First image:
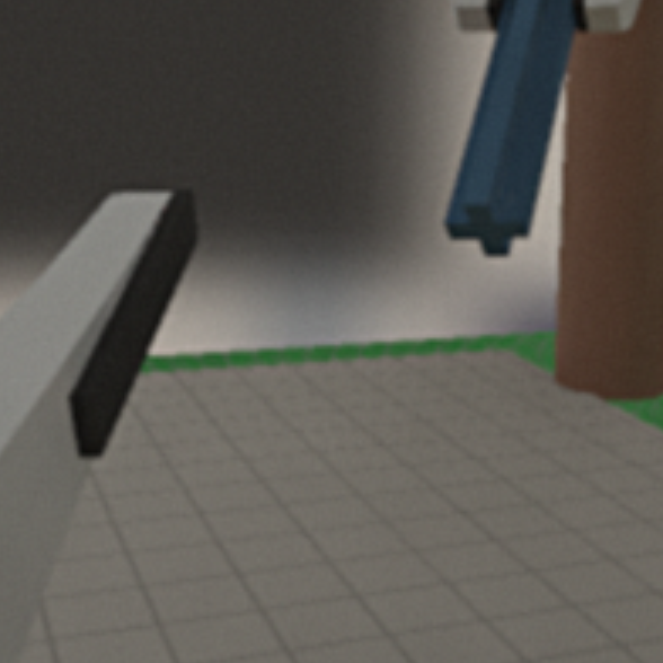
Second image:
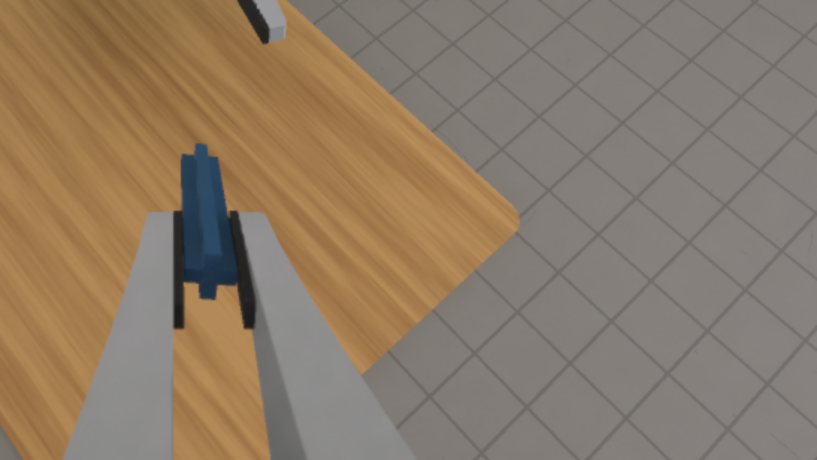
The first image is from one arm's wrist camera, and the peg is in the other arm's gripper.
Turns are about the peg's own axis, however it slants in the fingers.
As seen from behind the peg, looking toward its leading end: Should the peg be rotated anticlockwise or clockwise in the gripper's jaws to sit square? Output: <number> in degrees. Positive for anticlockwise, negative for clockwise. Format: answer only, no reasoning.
5
